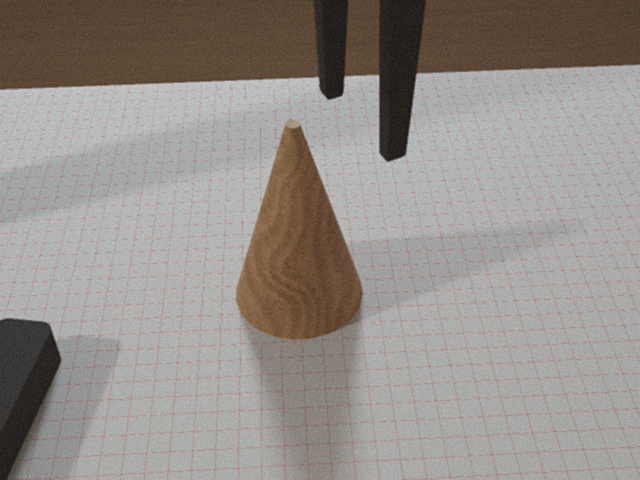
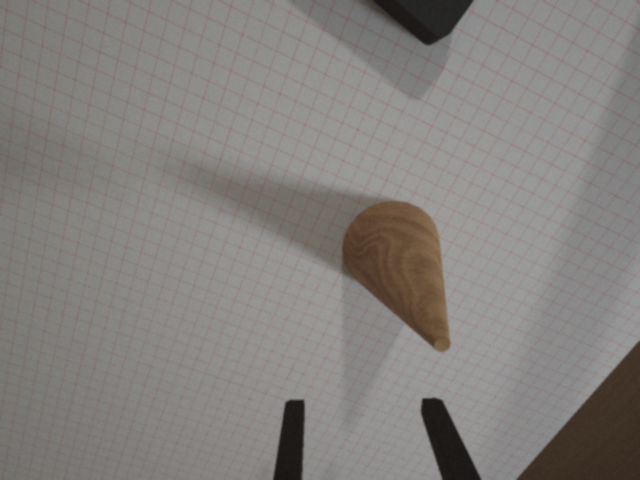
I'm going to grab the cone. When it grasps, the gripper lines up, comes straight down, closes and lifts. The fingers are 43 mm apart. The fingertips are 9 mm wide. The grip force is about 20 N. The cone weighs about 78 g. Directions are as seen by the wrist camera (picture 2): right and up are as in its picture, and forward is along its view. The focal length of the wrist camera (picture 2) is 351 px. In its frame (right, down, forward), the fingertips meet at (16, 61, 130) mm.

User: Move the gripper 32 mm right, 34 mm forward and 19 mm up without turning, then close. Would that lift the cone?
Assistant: No.

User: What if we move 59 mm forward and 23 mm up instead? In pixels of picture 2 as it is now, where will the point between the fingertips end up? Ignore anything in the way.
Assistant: (349, 311)

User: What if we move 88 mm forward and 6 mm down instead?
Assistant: (345, 348)

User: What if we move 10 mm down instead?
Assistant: (363, 433)

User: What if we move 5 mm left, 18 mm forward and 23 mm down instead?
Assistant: (345, 441)

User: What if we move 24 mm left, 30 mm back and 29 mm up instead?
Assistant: (291, 352)

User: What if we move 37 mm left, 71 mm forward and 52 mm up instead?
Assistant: (282, 256)

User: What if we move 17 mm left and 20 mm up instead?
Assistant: (317, 350)
